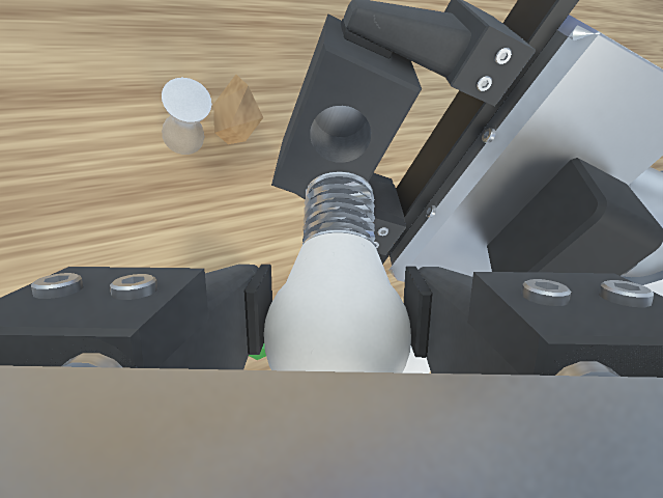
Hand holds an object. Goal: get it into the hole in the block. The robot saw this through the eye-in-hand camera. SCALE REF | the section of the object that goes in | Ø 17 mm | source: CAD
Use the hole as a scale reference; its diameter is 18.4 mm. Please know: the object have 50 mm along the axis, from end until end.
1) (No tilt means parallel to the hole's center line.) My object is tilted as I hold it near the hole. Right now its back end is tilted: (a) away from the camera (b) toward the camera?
a
